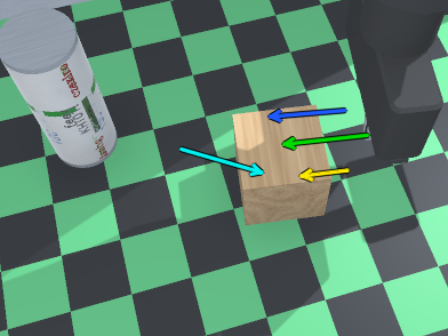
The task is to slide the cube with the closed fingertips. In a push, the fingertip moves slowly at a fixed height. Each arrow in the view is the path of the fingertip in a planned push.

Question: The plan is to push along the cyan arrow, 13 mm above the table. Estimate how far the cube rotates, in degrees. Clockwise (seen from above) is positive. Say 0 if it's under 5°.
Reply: 0
